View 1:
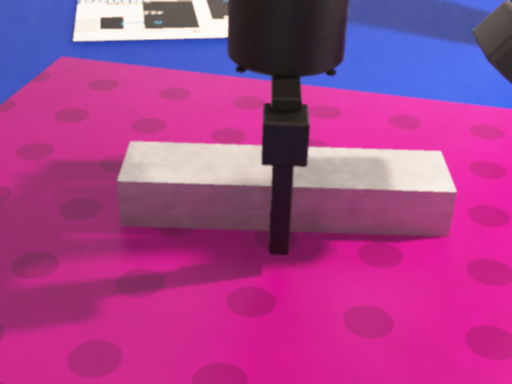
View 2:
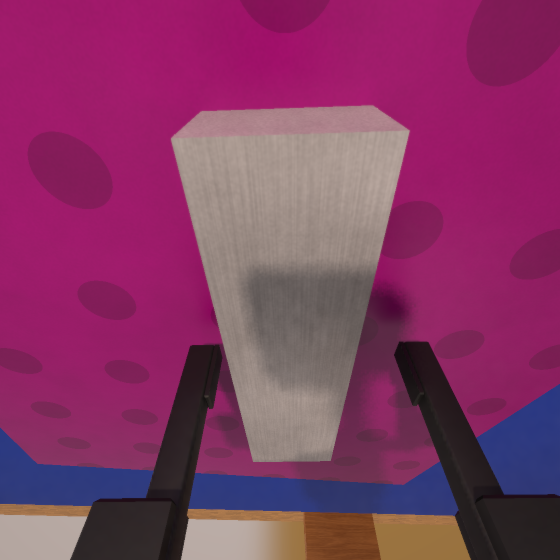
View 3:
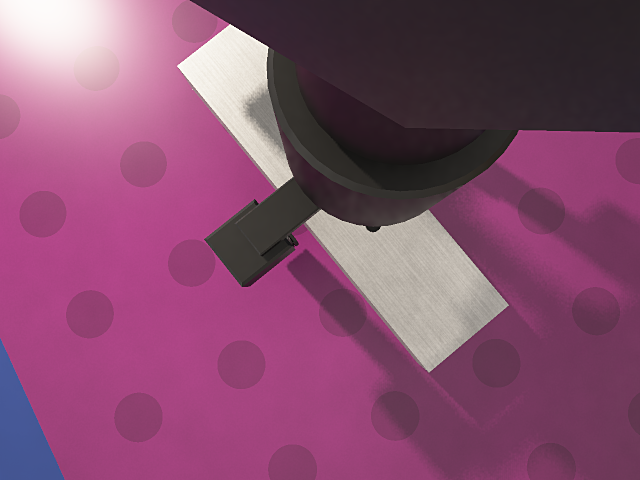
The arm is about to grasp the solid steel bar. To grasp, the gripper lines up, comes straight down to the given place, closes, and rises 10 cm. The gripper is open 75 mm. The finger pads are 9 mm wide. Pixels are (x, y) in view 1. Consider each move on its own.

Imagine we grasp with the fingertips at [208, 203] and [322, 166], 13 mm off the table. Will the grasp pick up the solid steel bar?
No

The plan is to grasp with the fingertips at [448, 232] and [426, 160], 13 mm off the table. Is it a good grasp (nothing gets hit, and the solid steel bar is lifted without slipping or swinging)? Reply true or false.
false
